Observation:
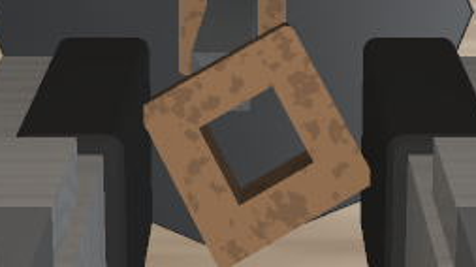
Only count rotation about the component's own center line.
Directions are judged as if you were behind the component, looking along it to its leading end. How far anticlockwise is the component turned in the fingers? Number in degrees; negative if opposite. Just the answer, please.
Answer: 29
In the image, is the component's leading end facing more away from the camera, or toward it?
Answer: away
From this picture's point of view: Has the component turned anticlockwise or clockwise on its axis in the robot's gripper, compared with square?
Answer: anticlockwise
